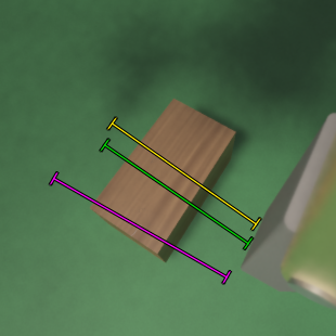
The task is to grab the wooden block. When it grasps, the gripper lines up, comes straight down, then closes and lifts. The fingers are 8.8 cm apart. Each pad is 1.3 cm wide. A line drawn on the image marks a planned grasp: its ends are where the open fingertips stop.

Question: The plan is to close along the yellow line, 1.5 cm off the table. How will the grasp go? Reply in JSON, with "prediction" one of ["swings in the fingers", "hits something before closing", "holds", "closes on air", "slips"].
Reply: {"prediction": "holds"}
